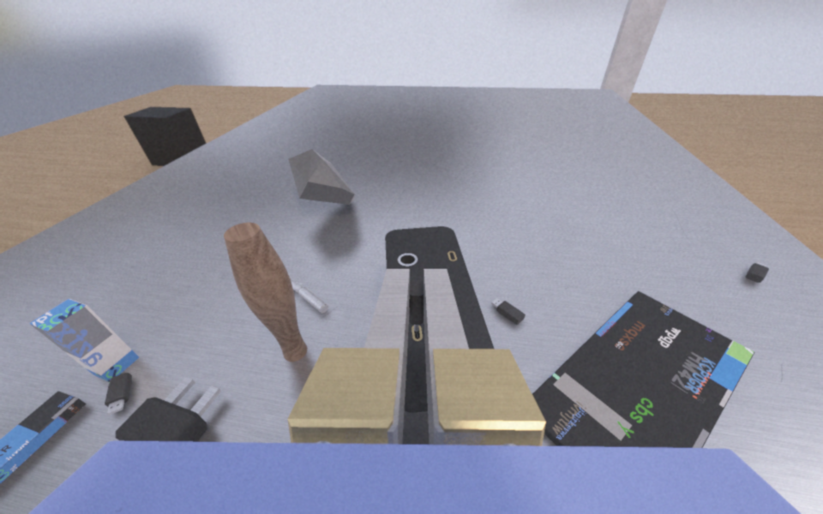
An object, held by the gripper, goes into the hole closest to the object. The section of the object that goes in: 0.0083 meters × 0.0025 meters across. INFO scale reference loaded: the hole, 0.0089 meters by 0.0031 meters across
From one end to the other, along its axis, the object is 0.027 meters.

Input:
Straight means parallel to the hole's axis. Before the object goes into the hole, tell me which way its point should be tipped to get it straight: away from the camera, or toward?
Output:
Away
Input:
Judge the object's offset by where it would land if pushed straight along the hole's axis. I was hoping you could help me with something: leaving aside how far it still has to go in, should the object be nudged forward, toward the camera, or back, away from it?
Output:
back
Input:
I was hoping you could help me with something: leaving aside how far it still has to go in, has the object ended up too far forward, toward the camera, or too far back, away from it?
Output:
forward
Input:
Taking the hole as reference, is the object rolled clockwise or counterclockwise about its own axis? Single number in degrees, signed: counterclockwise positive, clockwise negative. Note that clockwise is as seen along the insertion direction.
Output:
-6
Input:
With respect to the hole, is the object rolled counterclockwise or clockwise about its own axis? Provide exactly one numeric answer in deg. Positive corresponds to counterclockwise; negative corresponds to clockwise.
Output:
-6
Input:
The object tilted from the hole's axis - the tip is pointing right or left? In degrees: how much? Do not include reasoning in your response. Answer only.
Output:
Left, 1 degree
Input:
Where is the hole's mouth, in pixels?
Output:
[417, 332]
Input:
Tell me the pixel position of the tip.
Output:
[416, 325]
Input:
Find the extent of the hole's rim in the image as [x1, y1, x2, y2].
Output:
[413, 326, 420, 339]
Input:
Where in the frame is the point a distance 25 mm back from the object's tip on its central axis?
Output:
[416, 291]
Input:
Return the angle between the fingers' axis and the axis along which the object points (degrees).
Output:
70 degrees
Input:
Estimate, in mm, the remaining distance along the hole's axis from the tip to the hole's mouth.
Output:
12 mm
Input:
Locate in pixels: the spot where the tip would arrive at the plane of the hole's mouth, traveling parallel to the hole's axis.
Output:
[416, 339]
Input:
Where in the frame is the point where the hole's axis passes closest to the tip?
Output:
[416, 319]
